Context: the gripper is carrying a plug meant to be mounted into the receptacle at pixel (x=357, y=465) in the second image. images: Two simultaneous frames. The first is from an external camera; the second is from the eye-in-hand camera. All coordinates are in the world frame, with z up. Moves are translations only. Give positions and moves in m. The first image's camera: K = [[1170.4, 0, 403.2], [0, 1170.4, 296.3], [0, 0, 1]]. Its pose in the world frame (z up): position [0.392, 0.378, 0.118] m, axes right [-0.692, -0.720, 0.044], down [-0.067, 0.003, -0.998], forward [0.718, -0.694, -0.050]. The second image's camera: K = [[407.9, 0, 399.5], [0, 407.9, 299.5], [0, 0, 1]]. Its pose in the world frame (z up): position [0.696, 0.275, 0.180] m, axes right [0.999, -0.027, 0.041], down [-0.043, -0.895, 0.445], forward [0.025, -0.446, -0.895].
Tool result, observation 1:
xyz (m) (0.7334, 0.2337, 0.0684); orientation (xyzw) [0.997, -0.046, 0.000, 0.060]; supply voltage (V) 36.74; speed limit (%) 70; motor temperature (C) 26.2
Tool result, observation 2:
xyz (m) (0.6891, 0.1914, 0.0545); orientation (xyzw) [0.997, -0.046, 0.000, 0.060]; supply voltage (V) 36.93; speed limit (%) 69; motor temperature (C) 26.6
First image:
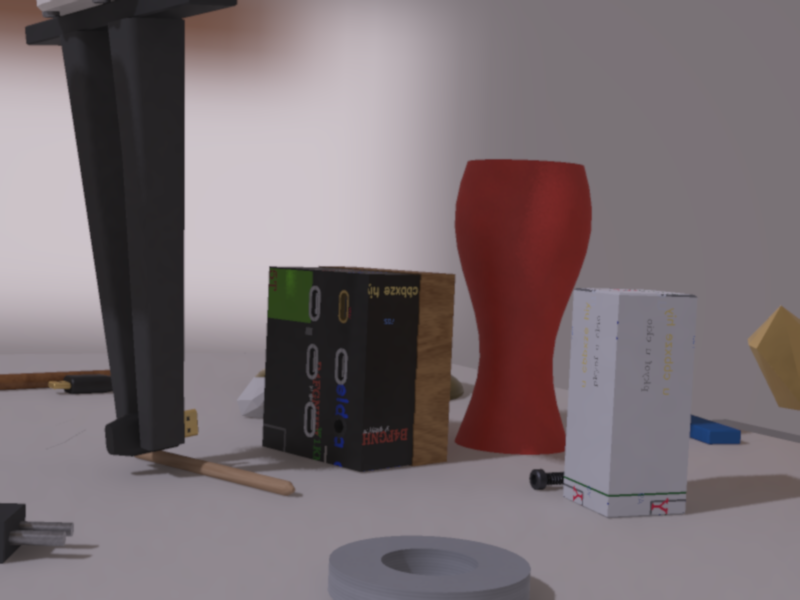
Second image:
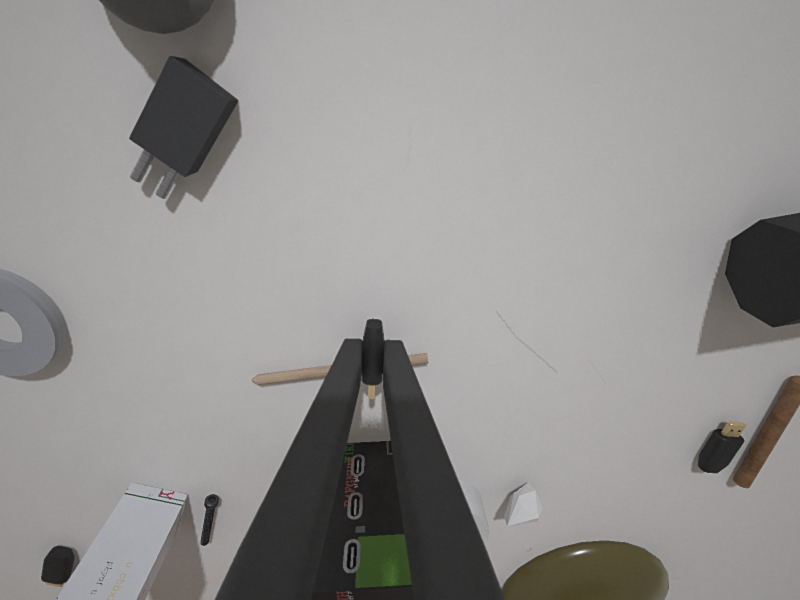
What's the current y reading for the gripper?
0.1914
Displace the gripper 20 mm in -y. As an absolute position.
(0.6891, 0.1714, 0.0545)
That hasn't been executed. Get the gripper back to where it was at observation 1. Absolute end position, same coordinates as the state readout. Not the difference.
(0.7334, 0.2337, 0.0684)
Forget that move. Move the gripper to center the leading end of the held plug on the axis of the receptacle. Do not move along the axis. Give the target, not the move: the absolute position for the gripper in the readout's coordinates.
(0.6812, 0.1914, 0.0534)
